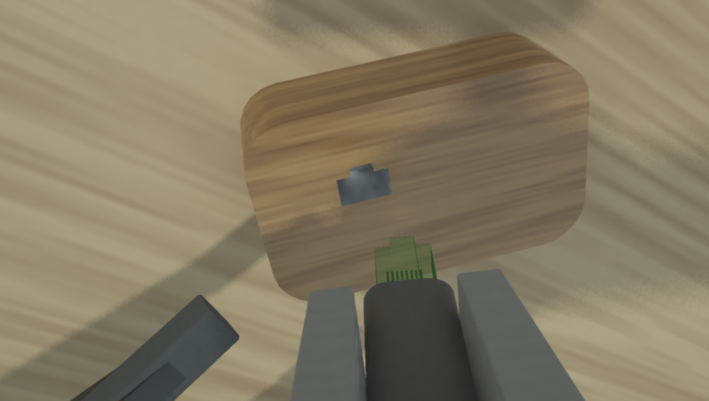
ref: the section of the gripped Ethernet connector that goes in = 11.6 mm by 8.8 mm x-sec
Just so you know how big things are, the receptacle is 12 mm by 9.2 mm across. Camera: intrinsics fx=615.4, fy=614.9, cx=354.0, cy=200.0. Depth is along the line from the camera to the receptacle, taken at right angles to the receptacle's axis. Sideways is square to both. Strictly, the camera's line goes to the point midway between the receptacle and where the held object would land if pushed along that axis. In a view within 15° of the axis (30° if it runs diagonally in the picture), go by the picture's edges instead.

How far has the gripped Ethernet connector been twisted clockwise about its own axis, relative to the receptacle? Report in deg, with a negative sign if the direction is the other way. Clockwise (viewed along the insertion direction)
4

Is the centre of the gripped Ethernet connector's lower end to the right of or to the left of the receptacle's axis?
Right

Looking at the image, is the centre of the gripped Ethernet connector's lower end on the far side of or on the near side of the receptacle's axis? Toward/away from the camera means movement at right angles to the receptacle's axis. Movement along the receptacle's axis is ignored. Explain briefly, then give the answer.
Tip at (402, 257), receptacle at (364, 187)
Gap along the axis ≈ 17.8 mm
Pushed straight in, it lands at (383, 213)
Its miss has a component of 31.1 px to the far side
Scale that way ≈ 3.66 px/mm
Offset = 31.1 / 3.66 = 8.5 mm
=> Far side

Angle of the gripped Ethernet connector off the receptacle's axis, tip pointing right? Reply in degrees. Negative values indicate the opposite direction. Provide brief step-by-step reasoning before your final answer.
Tip at (402, 257)
30 mm back along its center line: (416, 368)
If it were straight, that would be at (449, 360)
The difference has a component of 32.9 px left
At about 5.97 px/mm, that's 32.9 / 5.97 = 5.5 mm
Its back end leans asin(5.5 / 30) = 11° that way, so its tip points right
=> 11

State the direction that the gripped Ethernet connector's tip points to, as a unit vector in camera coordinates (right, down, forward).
[-0.01, -0.55, 0.84]

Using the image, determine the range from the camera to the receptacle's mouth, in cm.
13.9 cm

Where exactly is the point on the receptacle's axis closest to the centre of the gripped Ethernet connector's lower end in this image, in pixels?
(383, 229)

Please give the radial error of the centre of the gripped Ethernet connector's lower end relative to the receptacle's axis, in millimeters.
8.6 mm
